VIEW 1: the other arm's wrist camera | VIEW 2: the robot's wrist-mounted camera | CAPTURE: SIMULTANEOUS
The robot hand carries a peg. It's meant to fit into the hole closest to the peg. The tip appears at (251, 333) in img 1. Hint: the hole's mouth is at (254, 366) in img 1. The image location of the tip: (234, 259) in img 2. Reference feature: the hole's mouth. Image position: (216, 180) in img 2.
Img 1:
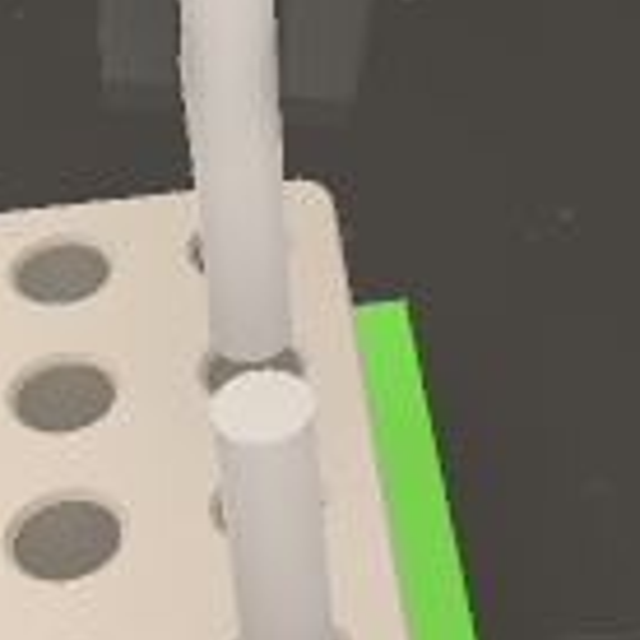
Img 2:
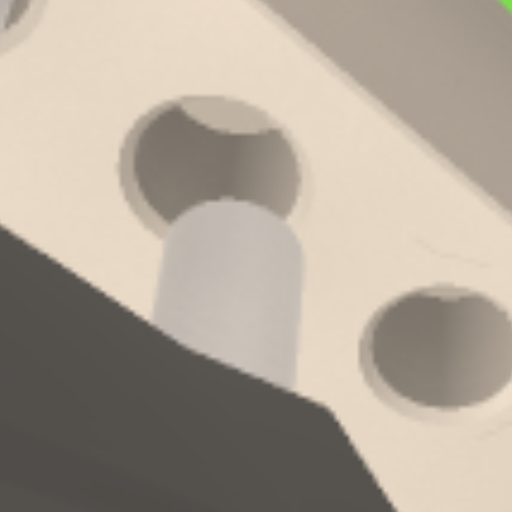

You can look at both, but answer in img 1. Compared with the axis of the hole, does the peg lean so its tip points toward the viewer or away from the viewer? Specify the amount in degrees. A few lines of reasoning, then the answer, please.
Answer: Tip at (251, 333)
50 mm back along its center line: (228, 20)
If it were straight, that would be at (217, 23)
The difference has a component of 1.8 px away from the viewer
At about 4.77 px/mm, that's 1.8 / 4.77 = 0.4 mm
Its rear end leans asin(0.4 / 50) = 0° that way
Answer: 0°
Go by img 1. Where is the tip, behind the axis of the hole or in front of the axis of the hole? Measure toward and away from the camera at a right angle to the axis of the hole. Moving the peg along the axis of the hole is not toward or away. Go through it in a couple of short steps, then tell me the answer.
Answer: Img 1: tip at (251, 333), hole at (254, 366)
Img 2: tip at (234, 259), hole at (216, 180)
Let g be the gap along the axis, d the offset away from img 1's camera, and s the offset to the right in img 1
s ≈ 0.0 mm
In img 1 it looks 4.4 mm out along the axis: 0.72 g + 0.69 d = 4.4
In img 2 it looks 5.8 mm out along the axis: 0.53 g - 0.44 d - 0.72 s = 5.8
Solving: g = 8.7 mm, d = -2.7 mm
Answer: in front
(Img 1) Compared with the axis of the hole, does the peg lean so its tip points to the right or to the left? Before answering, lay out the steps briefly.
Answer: Tip at (251, 333)
50 mm back along its center line: (228, 20)
If it were straight, that would be at (217, 23)
The difference has a component of 11.3 px to the right
At about 8.58 px/mm, that's 11.3 / 8.58 = 1.3 mm
Its rear end leans asin(1.3 / 50) = 1° that way, so its tip points to the left
Answer: left
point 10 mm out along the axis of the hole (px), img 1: (248, 312)
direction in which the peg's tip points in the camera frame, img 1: [-0.04, 0.80, 0.59]
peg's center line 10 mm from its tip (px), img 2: (225, 331)
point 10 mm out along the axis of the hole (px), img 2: (205, 248)
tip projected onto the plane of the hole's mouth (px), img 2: (242, 201)
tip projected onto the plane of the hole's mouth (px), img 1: (256, 380)
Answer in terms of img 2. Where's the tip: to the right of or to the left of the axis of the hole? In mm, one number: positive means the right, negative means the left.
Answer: 2.3
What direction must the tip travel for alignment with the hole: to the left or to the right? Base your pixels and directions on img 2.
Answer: left
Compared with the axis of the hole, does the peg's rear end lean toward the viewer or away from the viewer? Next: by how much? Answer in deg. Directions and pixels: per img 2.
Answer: toward, 2°
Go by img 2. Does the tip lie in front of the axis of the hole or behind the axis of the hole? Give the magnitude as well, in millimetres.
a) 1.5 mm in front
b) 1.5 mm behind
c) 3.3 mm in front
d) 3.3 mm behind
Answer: b
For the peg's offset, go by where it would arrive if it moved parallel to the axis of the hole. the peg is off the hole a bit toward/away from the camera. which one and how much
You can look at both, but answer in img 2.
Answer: away, 1.5 mm
